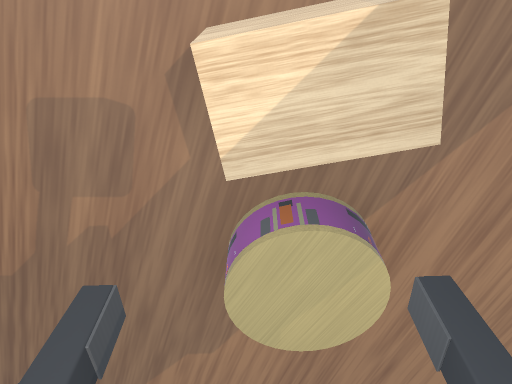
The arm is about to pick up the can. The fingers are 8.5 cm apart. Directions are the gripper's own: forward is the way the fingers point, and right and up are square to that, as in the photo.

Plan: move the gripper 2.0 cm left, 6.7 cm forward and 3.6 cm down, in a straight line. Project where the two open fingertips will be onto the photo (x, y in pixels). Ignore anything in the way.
[139, 251] and [307, 247]

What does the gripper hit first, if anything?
The can

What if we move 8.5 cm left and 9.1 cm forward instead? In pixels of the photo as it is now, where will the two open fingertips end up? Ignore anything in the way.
[13, 170] and [177, 165]
